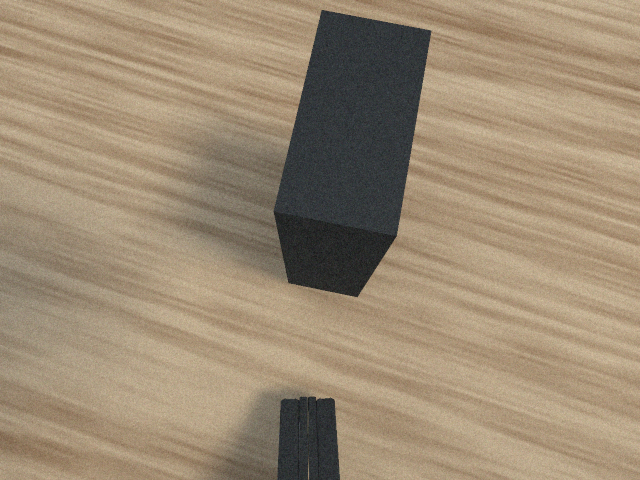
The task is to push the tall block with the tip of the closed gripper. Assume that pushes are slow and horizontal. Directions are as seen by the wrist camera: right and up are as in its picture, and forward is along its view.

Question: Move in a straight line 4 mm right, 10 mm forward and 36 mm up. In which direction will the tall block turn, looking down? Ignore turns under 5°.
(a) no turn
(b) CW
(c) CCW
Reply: a
